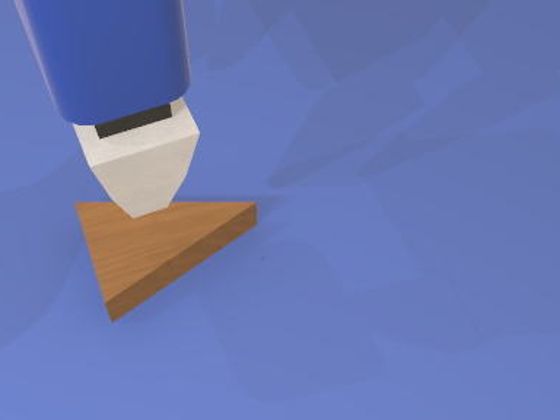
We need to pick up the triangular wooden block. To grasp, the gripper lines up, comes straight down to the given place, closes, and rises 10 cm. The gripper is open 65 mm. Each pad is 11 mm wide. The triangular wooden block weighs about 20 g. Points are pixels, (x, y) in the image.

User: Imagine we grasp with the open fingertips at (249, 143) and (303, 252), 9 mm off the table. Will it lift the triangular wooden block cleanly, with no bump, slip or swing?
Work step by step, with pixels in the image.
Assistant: Way in: clear.
Between the pads: nothing. They close 6 mm to the side of it.
Answer: No
